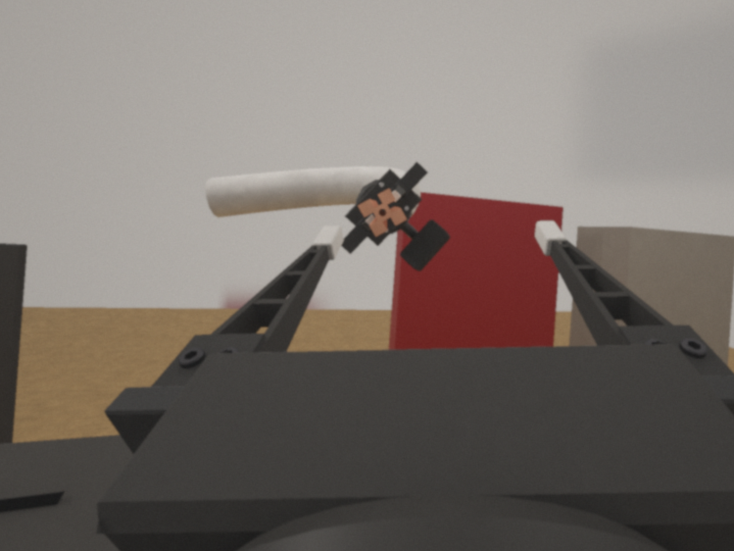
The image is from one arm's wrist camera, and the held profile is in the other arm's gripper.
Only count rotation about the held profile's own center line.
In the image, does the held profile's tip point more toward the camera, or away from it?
toward
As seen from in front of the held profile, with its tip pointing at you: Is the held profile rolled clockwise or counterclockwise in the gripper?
clockwise
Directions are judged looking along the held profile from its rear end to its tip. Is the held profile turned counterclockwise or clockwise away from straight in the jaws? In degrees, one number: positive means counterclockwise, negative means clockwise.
17
